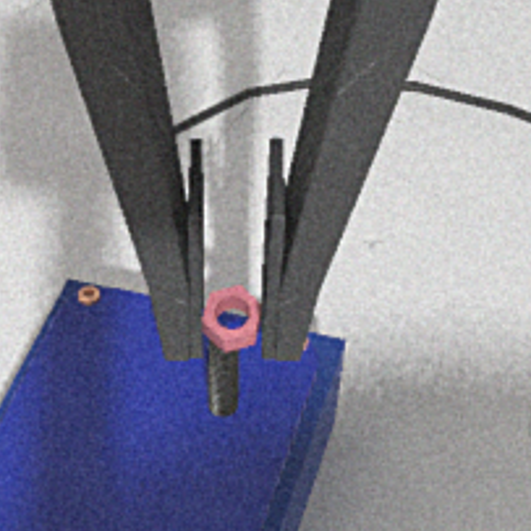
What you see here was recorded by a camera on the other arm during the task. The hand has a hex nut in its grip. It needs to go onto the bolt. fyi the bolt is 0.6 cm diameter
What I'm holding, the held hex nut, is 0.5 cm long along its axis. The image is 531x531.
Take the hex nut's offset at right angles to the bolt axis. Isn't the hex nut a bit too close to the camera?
No
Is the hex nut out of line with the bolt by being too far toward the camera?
No
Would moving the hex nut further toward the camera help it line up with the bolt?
Yes
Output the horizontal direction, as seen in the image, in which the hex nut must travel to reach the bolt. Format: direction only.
left
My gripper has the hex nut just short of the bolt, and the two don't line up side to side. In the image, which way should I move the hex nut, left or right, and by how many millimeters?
Left, 1 mm
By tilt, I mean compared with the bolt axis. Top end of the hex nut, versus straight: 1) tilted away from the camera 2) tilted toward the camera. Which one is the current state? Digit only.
2
